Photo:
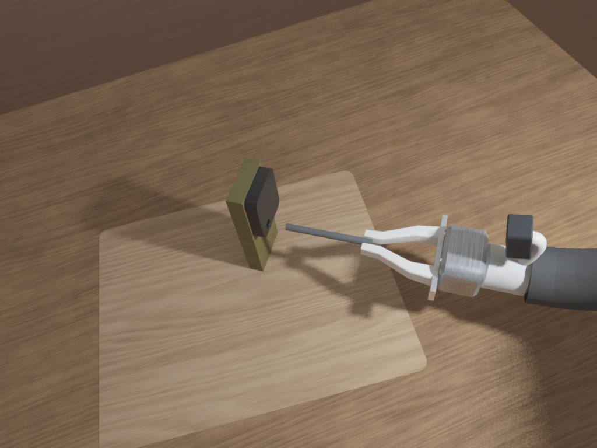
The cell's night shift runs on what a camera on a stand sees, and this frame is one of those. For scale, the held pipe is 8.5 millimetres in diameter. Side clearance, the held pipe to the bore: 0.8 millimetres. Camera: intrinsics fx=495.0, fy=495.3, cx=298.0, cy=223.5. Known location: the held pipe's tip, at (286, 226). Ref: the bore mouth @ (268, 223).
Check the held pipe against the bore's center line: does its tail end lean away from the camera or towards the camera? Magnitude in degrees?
0.0°

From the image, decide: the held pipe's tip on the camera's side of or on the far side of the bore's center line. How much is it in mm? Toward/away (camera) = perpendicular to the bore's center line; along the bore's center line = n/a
Hard to tell from this view: somewhere between 8.0 mm to the camera's side and 9.0 mm to the far side. I'd look again from closer, or from another side.

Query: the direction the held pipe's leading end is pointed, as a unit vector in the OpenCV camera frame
[-0.95, -0.18, 0.24]

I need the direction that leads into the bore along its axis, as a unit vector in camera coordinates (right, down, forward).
[-0.95, -0.18, 0.24]

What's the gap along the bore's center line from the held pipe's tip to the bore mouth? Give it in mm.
22.6 mm

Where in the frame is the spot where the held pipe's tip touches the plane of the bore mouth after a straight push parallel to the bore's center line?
(268, 223)

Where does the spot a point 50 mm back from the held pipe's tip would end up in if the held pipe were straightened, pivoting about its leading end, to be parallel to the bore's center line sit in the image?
(326, 234)
